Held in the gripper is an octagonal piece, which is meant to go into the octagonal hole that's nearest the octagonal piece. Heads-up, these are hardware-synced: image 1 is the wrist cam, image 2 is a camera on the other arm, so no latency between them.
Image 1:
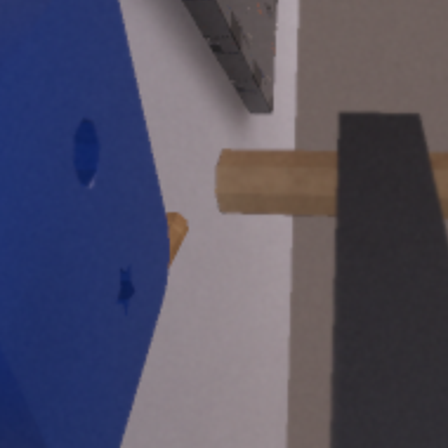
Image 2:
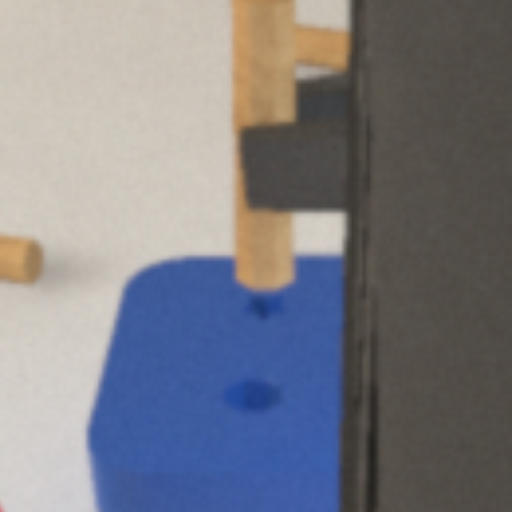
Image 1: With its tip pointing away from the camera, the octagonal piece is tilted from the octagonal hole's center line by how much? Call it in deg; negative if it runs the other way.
4
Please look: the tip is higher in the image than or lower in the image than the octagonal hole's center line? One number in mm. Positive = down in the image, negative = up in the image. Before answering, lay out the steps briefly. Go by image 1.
Tip at [223, 181], octagonal hole at [87, 152]
Gap along the axis ≈ 19.8 mm
Pushed straight in, it lands at [85, 179]
Its miss has a component of 26.1 px down in the image
Scale that way ≈ 7.05 px/mm
Offset = 26.1 / 7.05 = 3.7 mm
=> 3.7
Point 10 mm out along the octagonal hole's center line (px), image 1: [156, 154]
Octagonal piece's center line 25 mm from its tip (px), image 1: [402, 185]
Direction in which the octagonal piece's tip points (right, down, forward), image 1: [-0.99, -0.03, 0.14]
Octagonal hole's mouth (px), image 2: [252, 394]
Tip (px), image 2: [264, 275]
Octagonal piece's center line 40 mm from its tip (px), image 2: [263, 22]
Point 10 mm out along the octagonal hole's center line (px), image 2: [248, 339]
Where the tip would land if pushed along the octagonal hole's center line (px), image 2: [271, 386]
